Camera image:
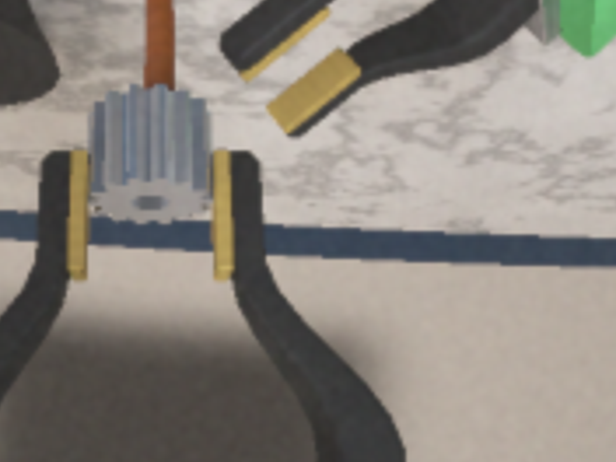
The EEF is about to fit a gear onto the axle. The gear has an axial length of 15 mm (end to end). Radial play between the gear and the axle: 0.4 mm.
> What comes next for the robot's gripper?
Shift the gear 1.5 mm right and 2.5 mm farther from the camera. Then slide it straight on.
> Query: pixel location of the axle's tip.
(159, 92)
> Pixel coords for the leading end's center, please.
(150, 113)
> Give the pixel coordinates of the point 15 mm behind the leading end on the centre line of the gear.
(150, 200)
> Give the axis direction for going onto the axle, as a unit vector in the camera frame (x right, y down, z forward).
[0.00, -0.92, 0.40]
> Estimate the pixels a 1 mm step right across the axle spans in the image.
6.0
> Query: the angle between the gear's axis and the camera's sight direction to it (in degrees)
62°
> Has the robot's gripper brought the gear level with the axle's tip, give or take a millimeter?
No
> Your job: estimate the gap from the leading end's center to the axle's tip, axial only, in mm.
5.2 mm
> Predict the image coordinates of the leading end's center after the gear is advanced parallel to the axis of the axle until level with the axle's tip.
(150, 84)
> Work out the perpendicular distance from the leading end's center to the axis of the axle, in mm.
2.9 mm
